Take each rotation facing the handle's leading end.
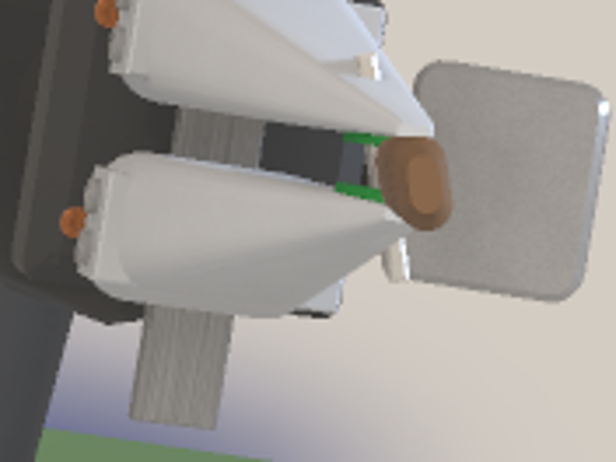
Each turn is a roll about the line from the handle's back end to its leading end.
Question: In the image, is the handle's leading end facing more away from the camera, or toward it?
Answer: toward
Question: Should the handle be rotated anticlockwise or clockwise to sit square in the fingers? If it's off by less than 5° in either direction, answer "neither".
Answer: clockwise
